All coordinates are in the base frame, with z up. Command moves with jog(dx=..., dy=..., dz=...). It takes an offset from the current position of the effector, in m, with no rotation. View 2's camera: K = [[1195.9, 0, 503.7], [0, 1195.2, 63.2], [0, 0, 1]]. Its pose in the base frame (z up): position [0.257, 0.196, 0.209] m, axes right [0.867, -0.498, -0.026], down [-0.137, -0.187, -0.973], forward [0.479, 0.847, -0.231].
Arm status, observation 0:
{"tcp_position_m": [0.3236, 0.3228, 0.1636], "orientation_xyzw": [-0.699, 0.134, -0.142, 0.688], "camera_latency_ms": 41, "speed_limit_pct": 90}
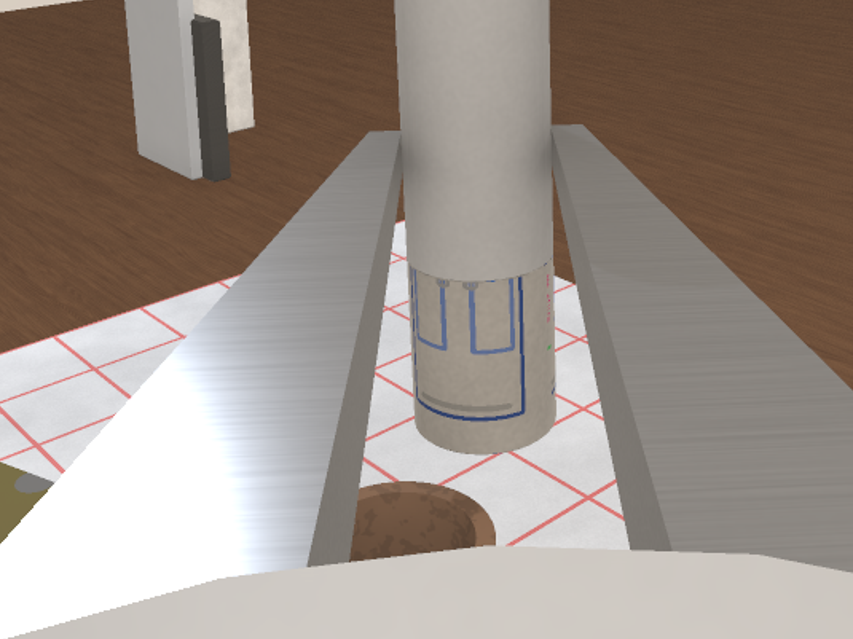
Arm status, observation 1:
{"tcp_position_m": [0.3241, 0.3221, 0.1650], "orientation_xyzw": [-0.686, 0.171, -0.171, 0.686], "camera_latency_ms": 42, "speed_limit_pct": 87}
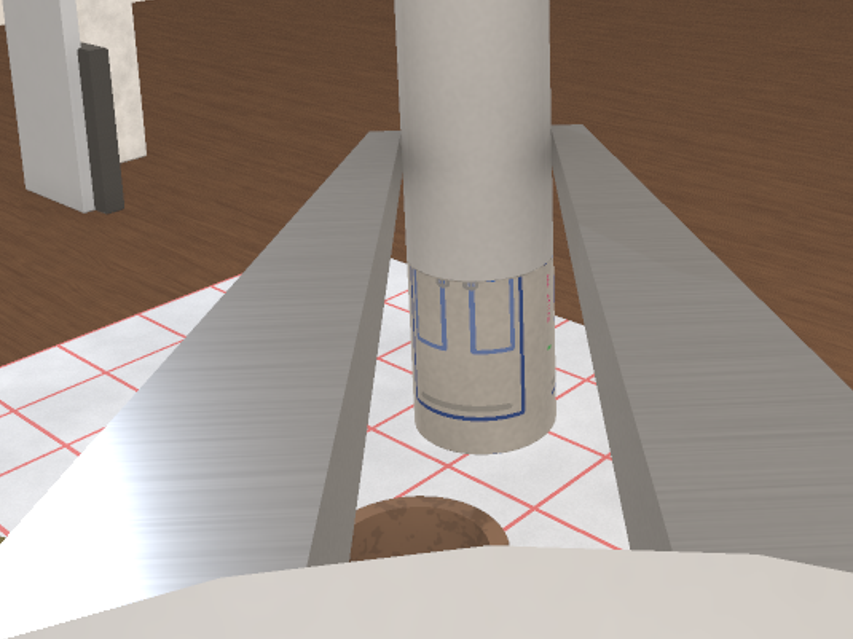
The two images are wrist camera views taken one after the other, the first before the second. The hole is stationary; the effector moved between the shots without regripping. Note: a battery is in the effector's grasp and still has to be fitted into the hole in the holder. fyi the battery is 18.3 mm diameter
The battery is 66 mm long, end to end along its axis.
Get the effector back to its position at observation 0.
jog(dx=-0.0005, dy=0.0007, dz=-0.0014)

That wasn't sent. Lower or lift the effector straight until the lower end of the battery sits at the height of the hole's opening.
jog(dx=0.0000, dy=0.0000, dz=-0.0077)
